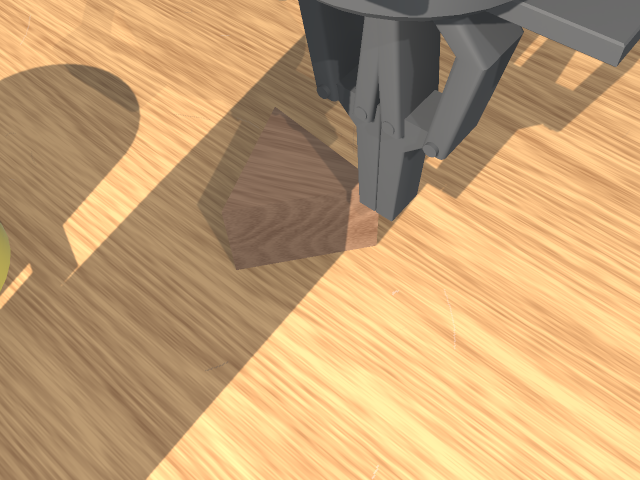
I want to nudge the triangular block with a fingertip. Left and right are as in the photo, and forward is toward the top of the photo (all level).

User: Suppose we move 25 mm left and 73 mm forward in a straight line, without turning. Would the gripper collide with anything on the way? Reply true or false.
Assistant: false
